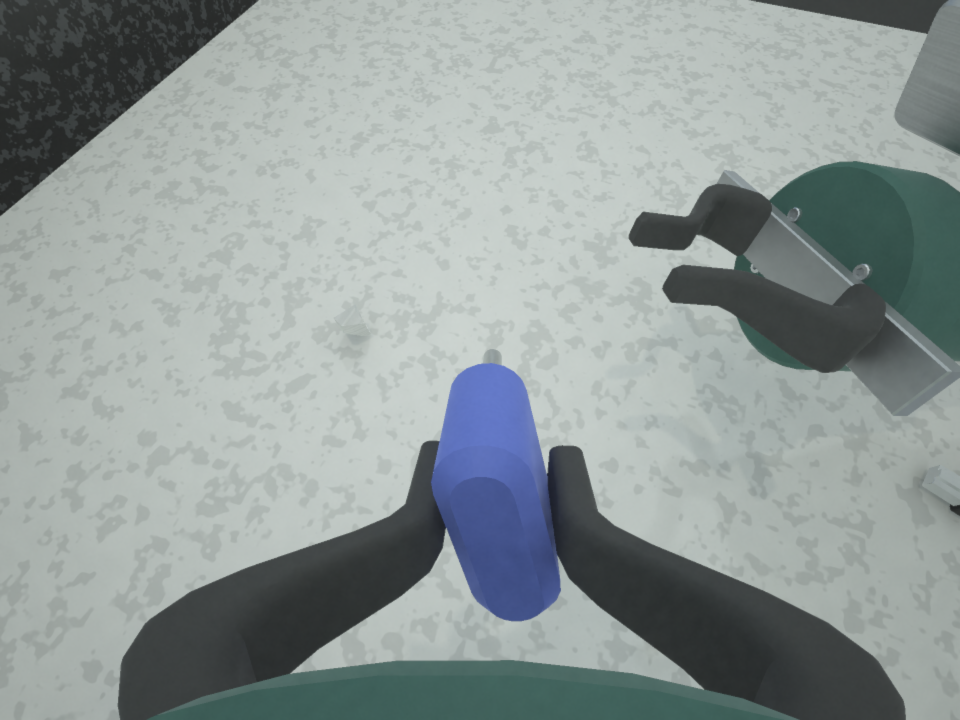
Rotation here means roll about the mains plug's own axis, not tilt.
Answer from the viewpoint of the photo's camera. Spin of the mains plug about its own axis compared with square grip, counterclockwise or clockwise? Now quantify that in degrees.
14.7° counterclockwise
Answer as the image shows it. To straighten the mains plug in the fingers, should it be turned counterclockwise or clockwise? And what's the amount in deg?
14.7° clockwise
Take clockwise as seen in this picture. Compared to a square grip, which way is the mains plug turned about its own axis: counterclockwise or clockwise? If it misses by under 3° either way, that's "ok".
counterclockwise
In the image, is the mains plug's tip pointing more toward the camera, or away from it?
away
